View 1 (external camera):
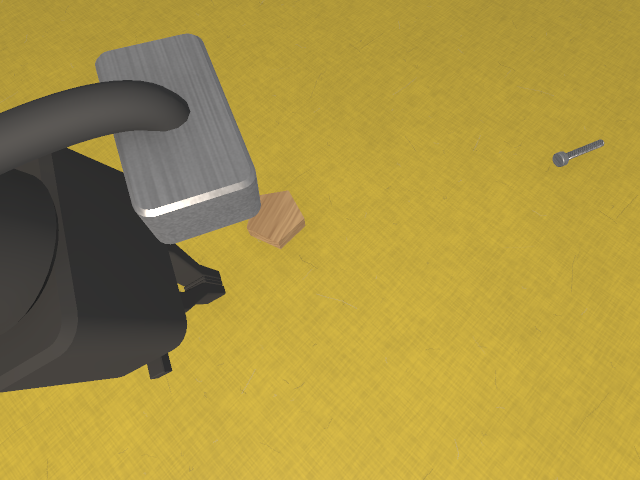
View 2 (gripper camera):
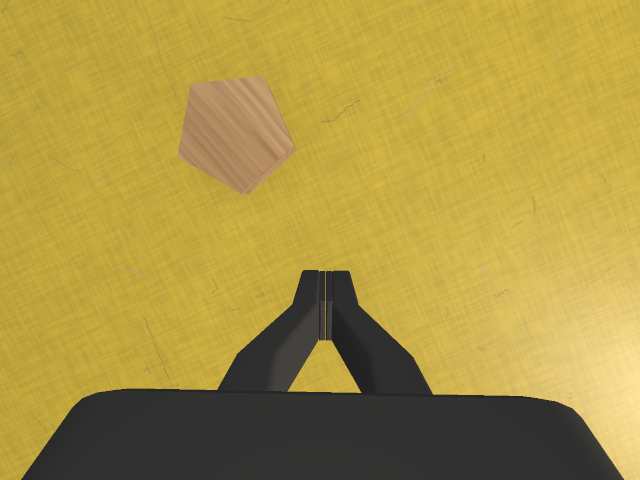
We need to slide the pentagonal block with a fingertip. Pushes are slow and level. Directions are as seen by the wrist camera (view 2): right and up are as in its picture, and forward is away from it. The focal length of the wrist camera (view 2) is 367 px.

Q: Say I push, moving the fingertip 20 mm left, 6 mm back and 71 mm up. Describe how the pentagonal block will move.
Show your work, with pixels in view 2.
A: The push goes from [325, 289] to [271, 95].
In view 2, it goes mostly up.
The center of mass is at [237, 135].
The push's line passes right of the center of mass.
Pushing up, right of the center of mass, turns it counterclockwise.
Answer: It slides, and turns counterclockwise by about 45° (seen from above).

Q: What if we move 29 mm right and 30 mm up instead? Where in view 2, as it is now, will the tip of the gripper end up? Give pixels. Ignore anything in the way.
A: [402, 211]

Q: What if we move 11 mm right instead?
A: [355, 289]

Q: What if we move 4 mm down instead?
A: [325, 299]
